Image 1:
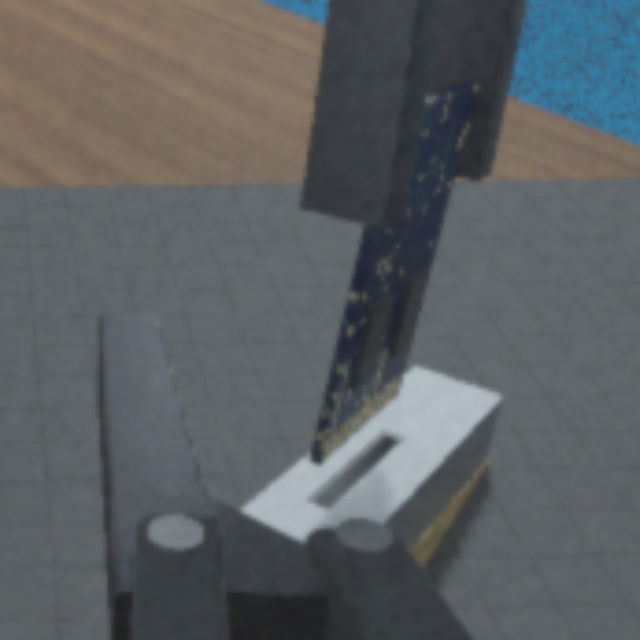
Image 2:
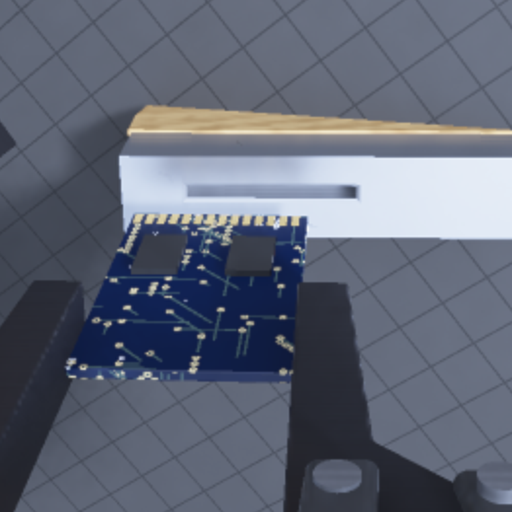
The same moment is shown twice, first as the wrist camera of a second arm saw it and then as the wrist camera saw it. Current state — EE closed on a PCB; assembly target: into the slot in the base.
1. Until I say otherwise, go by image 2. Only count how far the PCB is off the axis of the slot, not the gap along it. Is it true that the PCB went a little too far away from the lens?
Yes
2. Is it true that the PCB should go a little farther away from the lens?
No
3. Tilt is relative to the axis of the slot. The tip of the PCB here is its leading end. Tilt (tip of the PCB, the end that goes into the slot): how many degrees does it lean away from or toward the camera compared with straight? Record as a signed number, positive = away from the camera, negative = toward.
-2°
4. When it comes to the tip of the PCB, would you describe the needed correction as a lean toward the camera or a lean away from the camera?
Away
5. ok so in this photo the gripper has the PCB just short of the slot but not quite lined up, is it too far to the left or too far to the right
too far to the left
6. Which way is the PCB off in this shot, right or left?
It's off to the left.
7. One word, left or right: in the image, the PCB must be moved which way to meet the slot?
right
